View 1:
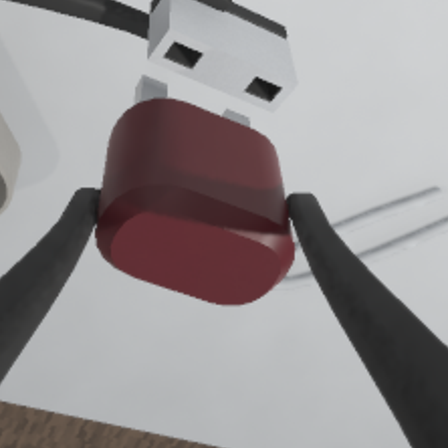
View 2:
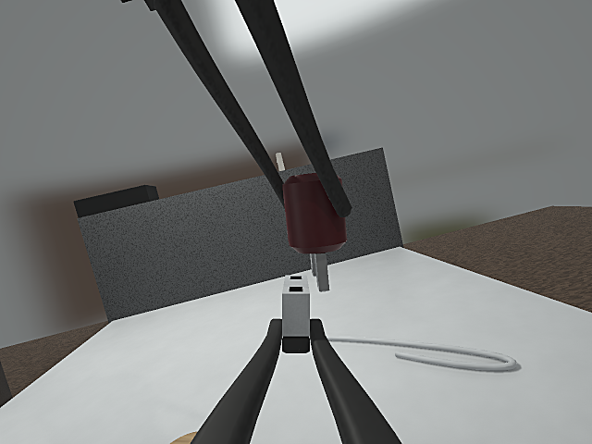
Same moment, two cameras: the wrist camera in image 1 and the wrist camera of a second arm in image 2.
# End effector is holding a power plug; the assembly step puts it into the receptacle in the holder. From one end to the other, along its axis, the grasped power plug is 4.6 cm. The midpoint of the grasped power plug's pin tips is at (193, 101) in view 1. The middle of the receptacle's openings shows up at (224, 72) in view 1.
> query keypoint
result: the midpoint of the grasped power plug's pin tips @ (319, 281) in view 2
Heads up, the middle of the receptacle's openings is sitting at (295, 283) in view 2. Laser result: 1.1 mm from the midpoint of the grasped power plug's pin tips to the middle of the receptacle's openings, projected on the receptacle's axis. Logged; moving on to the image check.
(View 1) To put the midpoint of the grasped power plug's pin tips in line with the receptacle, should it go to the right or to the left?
Right

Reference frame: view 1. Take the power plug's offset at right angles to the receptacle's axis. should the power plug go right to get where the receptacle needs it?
yes

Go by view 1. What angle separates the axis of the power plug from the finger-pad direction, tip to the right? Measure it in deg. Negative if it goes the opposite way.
-2

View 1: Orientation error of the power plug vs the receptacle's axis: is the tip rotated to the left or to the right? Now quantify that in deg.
0 deg

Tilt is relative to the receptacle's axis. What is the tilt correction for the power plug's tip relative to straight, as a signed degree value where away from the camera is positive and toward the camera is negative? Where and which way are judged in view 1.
-7°

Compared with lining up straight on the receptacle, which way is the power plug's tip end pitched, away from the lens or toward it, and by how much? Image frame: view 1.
Away from the lens, 7°

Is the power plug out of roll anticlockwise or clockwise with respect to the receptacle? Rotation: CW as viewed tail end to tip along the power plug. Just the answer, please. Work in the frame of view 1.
Anticlockwise

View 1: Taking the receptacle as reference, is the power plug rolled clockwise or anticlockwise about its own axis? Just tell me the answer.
Anticlockwise

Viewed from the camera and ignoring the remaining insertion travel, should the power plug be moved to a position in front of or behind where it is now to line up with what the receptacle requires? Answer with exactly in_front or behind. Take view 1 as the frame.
in_front

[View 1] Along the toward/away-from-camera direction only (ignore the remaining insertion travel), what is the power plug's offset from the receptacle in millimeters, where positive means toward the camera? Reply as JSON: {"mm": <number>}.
{"mm": -7.4}

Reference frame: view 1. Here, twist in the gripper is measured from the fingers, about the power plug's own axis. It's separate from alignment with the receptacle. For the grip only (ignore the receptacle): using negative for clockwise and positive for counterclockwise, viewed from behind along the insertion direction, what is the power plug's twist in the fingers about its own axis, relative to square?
-26°
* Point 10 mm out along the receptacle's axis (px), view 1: (226, 103)
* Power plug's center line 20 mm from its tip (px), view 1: (194, 159)
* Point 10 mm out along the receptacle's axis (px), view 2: (295, 260)
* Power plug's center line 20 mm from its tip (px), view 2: (315, 236)
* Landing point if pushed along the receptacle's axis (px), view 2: (319, 284)
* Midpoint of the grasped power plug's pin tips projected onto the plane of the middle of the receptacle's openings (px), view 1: (193, 98)
